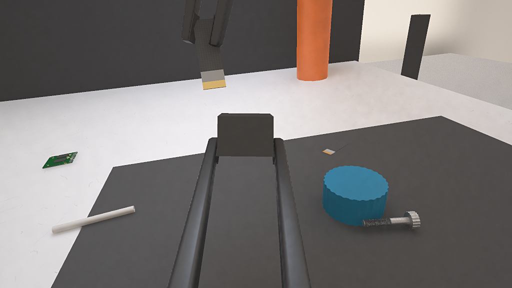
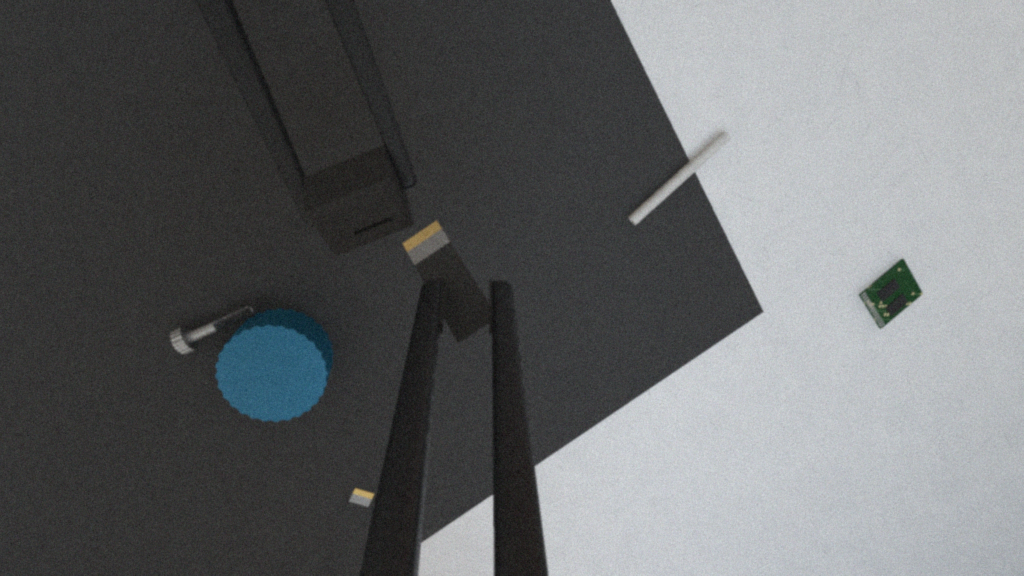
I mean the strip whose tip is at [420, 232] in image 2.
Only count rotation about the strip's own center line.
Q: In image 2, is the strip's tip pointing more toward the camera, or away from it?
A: Away
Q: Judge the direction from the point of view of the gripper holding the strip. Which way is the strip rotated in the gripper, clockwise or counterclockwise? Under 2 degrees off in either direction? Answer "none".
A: Counterclockwise
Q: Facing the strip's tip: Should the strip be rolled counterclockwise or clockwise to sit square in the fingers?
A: Counterclockwise
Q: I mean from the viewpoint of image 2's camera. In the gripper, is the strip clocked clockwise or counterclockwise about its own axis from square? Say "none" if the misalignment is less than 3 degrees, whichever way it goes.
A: Counterclockwise
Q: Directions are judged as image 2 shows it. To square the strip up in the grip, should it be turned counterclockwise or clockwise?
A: Clockwise
